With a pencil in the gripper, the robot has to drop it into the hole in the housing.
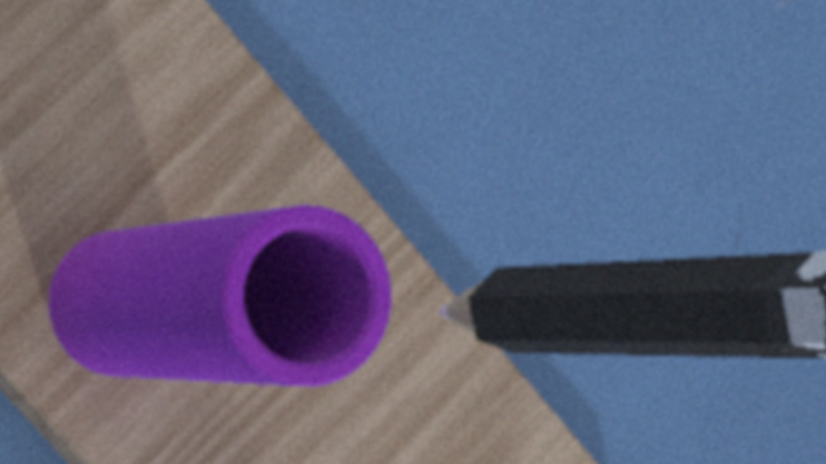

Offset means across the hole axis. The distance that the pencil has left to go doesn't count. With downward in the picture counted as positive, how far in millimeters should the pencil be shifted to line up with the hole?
-1.8 mm
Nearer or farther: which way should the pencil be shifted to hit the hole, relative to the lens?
Nearer
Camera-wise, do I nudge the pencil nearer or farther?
nearer
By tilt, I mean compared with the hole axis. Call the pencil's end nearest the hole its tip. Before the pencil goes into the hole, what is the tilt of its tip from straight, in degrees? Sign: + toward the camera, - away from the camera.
+3°
